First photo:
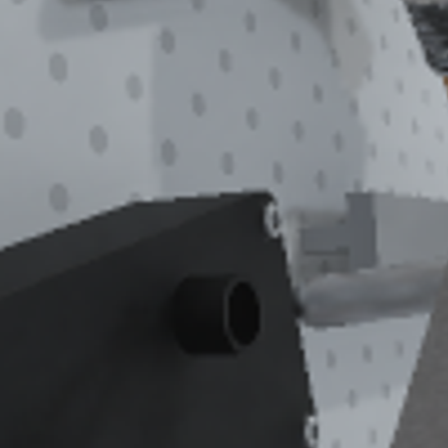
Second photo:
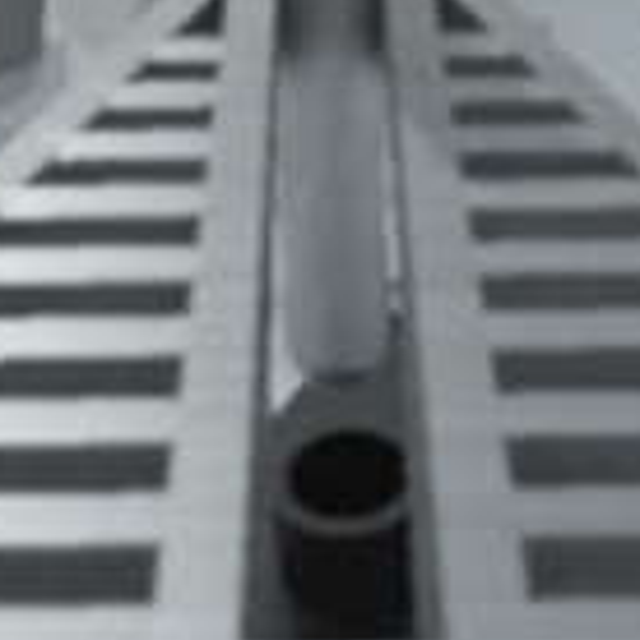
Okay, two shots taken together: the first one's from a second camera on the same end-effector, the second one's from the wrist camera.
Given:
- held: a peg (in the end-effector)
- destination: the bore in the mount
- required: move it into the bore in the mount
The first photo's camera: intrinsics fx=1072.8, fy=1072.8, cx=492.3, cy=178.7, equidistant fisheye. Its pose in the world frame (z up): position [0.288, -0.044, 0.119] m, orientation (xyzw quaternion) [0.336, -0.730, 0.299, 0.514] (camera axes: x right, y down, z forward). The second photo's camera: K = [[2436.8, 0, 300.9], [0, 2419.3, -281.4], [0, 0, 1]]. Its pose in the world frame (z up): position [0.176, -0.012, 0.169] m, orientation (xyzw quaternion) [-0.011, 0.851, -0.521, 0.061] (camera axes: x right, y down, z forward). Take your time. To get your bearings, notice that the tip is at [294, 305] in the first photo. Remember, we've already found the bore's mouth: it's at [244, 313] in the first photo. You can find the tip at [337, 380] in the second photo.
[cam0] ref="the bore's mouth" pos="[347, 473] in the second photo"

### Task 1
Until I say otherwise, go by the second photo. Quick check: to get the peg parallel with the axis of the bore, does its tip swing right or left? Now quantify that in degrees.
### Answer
5 degrees right

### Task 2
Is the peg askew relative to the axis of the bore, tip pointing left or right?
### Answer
left

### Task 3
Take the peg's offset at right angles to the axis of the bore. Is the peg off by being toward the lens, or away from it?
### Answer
Away from the lens, 1 mm.

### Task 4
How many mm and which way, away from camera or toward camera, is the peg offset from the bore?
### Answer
1 mm away from the camera.

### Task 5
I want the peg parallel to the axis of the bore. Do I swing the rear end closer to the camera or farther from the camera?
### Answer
closer
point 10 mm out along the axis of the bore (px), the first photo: [303, 311]
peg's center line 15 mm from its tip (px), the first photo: [393, 292]
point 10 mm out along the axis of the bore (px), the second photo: [336, 371]
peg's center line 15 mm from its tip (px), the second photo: [334, 197]
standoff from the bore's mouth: 8 mm
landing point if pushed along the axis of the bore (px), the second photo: [346, 463]
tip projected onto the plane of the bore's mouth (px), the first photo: [246, 308]

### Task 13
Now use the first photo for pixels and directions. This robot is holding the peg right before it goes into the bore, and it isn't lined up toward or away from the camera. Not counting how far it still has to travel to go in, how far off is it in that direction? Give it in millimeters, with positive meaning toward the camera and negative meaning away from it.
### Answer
-1 mm

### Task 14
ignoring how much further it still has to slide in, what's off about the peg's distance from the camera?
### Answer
it's too far
